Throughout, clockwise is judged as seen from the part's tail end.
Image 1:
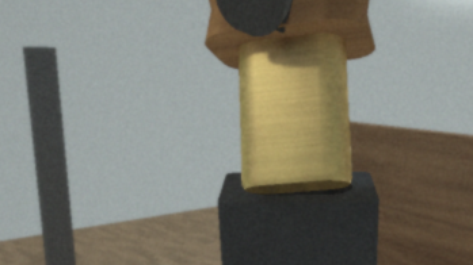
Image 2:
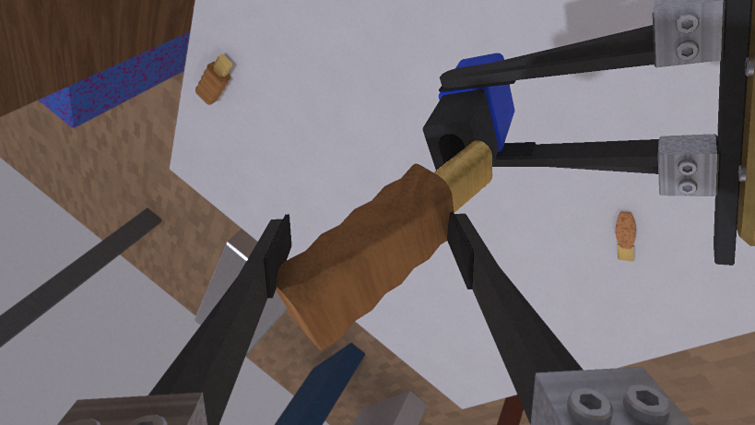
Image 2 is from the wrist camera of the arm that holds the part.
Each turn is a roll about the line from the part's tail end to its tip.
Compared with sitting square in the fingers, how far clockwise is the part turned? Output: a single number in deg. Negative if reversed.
-17
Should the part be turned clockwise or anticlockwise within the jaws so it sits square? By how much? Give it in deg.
clockwise, 17°
